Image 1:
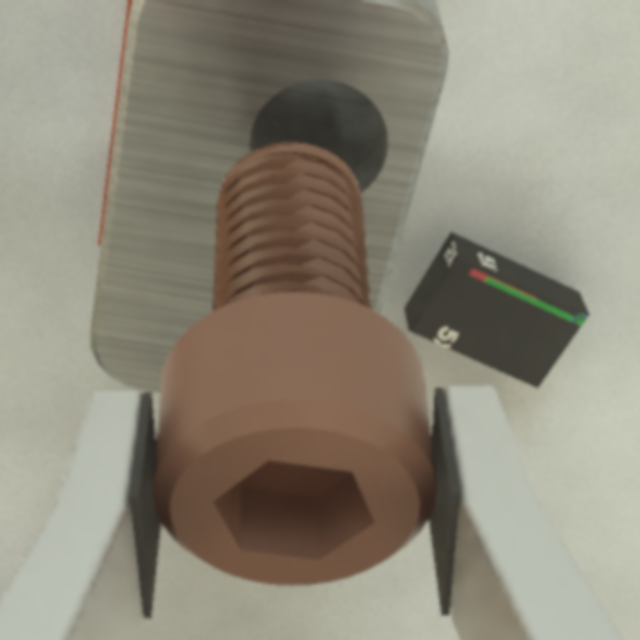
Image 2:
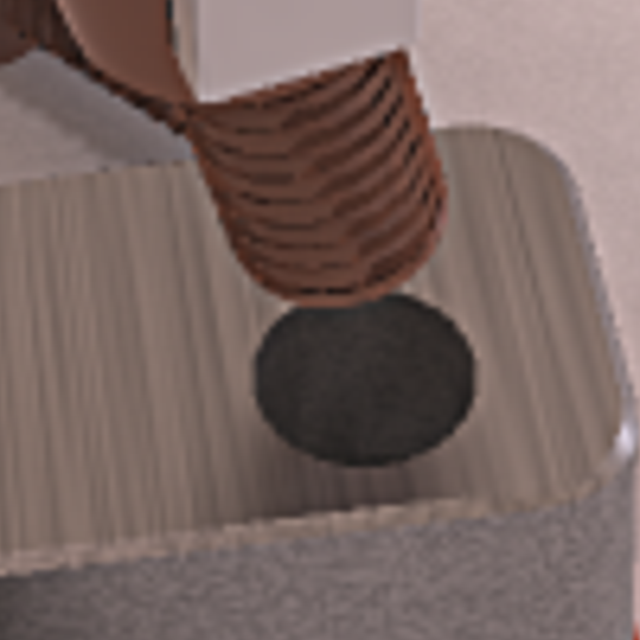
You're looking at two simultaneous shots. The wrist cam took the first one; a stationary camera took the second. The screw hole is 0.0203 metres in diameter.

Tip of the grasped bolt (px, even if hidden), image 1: [289, 199]
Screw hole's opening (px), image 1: [318, 145]
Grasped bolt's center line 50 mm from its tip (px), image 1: [294, 479]
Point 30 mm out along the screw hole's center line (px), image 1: [324, 248]
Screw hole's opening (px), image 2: [363, 375]
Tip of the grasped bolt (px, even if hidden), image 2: [340, 220]
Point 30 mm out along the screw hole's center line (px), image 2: [350, 154]
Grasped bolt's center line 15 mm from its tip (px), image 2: [303, 116]
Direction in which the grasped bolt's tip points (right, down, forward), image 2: [0.30, 0.66, 0.68]
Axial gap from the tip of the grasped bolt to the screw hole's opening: 16.6 mm
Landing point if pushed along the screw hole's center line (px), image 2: [347, 339]
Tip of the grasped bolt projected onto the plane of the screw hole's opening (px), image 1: [288, 145]

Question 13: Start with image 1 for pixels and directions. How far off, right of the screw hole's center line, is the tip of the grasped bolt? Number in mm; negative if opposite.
-4.4

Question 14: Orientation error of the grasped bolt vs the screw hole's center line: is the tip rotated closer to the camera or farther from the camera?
Closer

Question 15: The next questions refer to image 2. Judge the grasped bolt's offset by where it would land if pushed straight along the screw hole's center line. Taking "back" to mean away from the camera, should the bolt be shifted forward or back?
forward

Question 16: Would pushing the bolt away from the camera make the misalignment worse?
Yes

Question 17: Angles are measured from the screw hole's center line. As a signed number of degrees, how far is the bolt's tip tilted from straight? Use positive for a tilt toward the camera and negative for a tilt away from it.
-3°
